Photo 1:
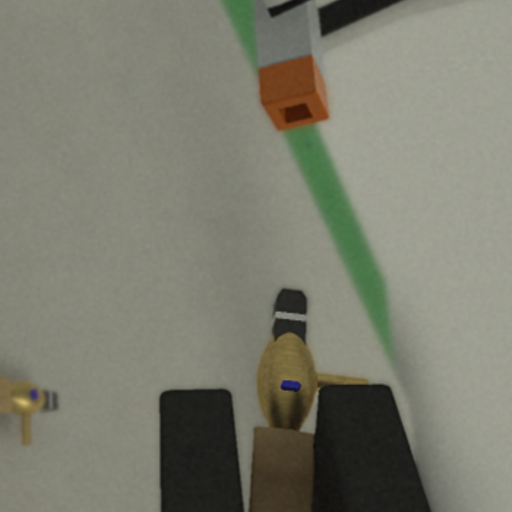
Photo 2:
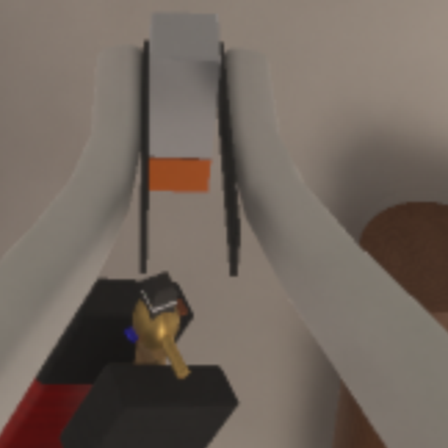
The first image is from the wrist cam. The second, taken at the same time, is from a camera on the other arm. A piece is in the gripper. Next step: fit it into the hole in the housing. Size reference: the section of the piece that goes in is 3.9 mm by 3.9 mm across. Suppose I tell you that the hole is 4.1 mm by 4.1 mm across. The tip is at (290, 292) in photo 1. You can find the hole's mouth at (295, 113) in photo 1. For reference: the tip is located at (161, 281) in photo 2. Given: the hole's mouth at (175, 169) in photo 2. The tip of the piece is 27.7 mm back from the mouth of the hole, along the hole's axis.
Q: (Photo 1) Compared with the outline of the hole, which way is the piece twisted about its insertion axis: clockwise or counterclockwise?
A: It's twisted clockwise.
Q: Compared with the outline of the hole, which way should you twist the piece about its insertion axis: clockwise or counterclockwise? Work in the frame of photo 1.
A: Twist it counterclockwise.
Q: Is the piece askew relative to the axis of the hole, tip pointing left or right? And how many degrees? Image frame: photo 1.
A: right, 7 degrees
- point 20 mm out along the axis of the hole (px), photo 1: (307, 237)
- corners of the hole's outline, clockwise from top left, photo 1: (277, 109), (305, 102), (313, 117), (286, 123)
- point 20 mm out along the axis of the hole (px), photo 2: (169, 263)
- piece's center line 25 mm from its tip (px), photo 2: (150, 361)
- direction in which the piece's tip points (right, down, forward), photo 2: [0.06, -0.66, -0.75]
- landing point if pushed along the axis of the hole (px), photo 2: (169, 154)
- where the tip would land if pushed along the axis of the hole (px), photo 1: (276, 114)
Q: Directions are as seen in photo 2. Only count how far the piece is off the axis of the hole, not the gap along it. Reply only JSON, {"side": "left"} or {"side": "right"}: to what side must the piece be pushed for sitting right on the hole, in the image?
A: {"side": "right"}
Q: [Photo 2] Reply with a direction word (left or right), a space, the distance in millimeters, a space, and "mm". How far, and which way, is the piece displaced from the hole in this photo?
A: left 1.0 mm
